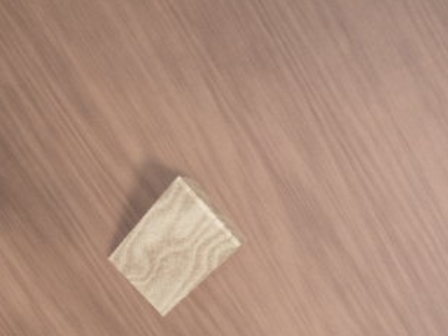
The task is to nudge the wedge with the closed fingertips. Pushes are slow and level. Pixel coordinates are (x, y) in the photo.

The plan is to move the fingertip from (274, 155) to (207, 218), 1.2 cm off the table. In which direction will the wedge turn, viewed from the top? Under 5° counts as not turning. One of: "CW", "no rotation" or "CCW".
no rotation
